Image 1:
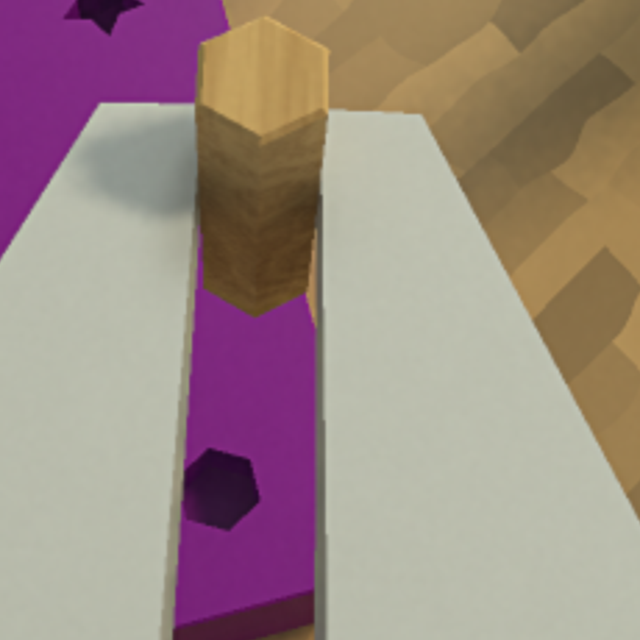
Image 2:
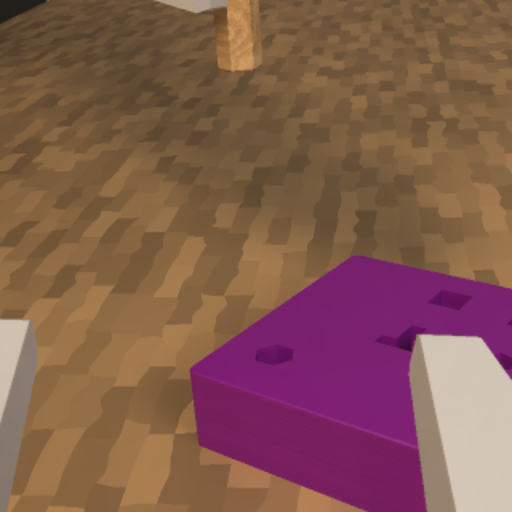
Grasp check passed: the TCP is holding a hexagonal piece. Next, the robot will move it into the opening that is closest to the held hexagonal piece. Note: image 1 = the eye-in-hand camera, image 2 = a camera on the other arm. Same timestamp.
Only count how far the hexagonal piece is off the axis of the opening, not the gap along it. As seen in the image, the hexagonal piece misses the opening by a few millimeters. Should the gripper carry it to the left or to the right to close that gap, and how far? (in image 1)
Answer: To the left, 4.5 mm
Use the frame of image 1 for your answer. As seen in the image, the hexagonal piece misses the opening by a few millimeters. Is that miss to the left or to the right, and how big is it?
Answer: To the right, 4.5 mm
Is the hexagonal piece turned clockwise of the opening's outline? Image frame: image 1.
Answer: Yes.
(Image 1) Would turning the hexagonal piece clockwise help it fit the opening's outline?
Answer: No.
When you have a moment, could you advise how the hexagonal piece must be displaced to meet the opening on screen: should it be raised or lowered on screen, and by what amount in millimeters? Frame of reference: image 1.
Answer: Raised, 1.0 mm
